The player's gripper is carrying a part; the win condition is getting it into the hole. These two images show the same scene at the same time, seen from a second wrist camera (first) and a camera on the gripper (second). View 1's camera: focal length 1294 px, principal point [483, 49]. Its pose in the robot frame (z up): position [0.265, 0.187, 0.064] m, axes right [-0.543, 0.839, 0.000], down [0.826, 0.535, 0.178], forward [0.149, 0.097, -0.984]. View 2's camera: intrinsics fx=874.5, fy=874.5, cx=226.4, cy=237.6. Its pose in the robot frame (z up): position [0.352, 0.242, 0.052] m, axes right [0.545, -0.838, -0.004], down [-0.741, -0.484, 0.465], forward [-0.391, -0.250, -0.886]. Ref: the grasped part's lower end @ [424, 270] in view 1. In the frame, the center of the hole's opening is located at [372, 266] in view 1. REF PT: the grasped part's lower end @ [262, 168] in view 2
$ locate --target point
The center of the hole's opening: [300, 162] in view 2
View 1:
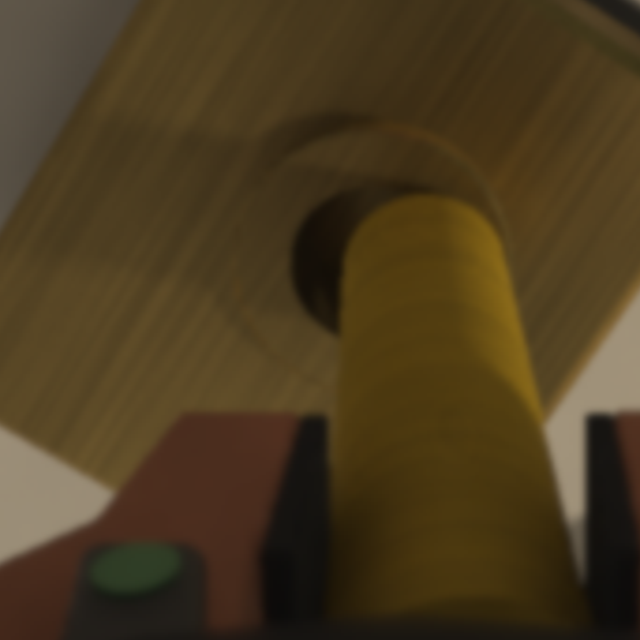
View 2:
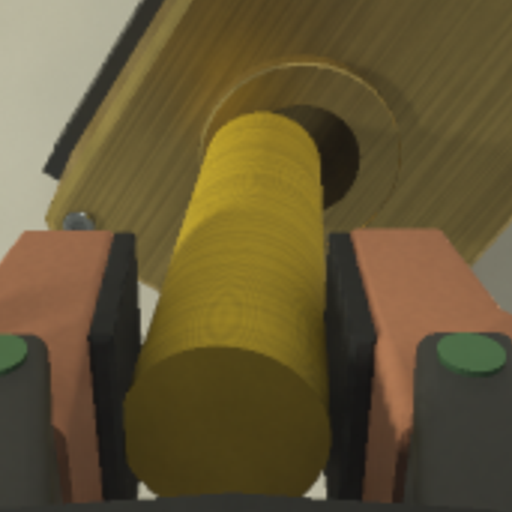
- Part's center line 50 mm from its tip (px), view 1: [448, 542]
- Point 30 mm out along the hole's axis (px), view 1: [344, 380]
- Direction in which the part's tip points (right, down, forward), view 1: [-0.08, -0.24, 0.97]
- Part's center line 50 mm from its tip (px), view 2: [239, 330]
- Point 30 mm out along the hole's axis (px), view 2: [316, 254]
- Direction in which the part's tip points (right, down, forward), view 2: [0.08, -0.40, 0.91]
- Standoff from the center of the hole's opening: 1.9 mm
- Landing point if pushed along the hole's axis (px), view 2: [261, 163]
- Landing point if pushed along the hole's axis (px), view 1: [425, 264]
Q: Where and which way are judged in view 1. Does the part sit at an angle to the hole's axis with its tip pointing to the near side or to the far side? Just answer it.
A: Near side
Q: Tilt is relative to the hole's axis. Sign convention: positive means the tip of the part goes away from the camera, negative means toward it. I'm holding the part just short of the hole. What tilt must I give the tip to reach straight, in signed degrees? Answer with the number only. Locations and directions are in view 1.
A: 3
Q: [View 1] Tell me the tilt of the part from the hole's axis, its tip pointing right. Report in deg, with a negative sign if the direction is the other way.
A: -5
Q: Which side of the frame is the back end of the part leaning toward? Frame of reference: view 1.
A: Right
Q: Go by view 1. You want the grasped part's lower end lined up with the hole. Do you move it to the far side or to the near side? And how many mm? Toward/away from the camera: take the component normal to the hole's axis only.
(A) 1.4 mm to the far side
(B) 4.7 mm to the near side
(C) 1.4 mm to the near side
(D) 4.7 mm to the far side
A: A
